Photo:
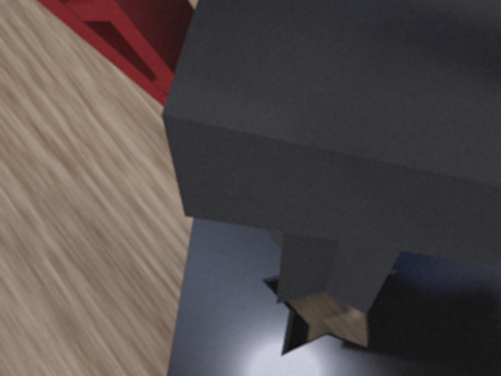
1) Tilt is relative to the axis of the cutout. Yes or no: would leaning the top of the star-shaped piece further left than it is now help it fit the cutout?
yes

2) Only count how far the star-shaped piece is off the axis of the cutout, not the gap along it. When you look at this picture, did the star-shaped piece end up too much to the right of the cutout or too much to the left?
right

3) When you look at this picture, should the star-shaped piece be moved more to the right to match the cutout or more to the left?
left

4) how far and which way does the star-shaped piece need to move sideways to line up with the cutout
6.3 mm left

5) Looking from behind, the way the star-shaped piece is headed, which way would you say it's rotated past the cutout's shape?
Clockwise.

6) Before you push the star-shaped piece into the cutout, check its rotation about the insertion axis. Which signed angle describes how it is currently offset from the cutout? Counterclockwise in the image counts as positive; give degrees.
-4°

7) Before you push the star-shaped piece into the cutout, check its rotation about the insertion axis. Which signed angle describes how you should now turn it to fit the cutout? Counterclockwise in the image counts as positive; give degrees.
+4°

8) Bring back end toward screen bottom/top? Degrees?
Toward screen bottom, 2°

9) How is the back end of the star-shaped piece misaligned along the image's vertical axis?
Tilted up

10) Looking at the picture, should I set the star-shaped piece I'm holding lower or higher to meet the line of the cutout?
lower
